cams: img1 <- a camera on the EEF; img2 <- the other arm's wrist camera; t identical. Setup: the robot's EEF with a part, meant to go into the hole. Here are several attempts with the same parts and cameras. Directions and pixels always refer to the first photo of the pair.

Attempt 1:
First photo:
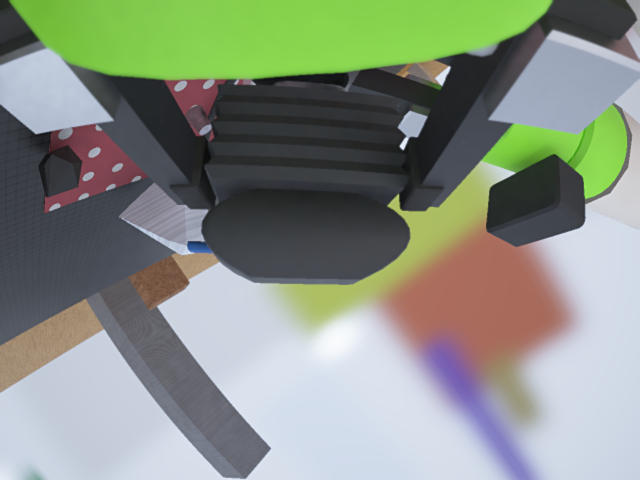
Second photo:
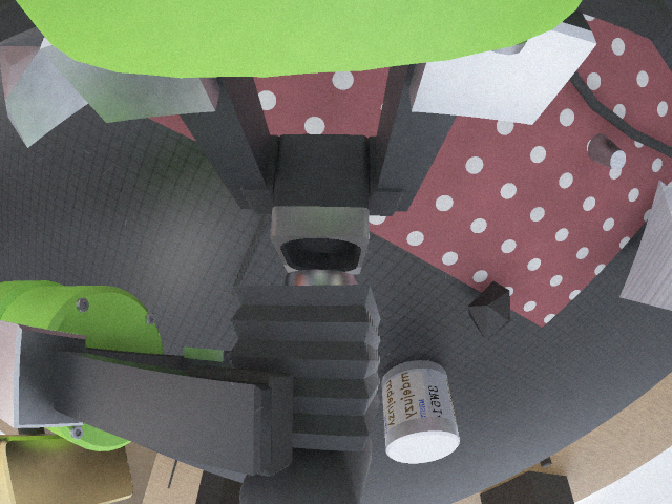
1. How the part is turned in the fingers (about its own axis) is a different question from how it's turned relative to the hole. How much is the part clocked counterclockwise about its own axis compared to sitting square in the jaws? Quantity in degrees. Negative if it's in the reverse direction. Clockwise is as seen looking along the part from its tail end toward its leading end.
-8
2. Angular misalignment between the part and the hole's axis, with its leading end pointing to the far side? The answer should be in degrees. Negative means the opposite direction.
0

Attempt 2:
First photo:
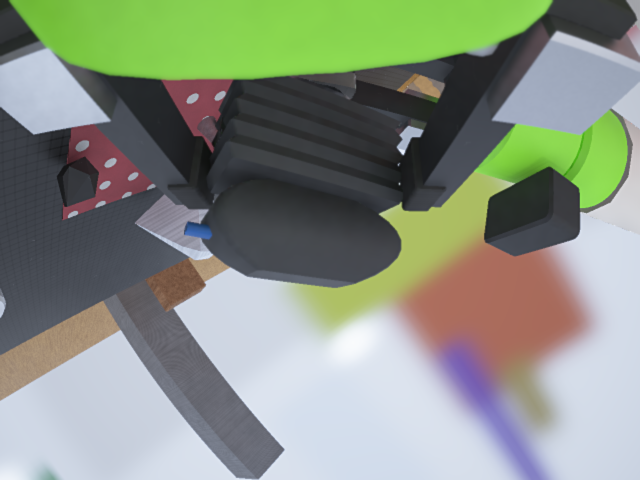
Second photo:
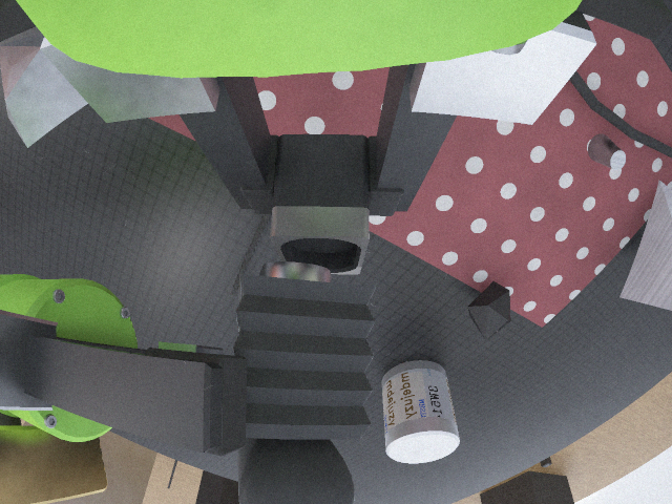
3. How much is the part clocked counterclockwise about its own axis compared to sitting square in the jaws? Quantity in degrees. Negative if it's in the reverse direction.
-29
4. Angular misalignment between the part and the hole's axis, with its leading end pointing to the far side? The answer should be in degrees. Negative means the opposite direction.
2

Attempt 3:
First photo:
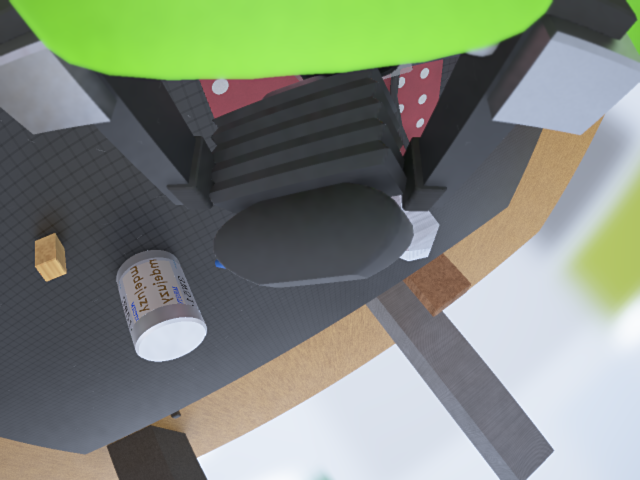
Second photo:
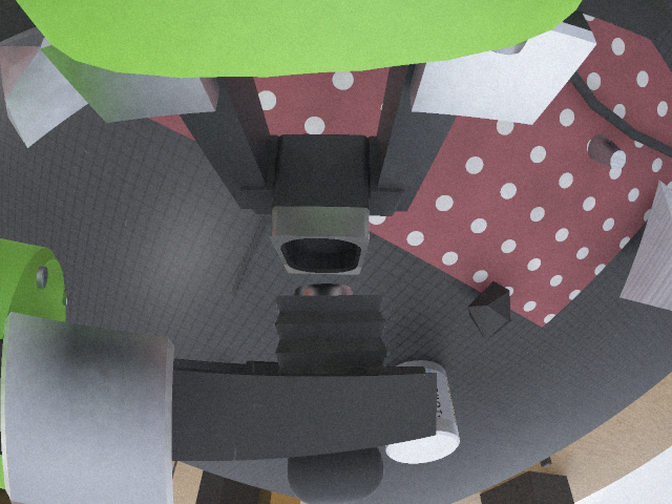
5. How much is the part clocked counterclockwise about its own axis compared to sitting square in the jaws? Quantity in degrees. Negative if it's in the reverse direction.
25
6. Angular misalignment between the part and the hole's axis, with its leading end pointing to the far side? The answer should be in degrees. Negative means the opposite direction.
-1
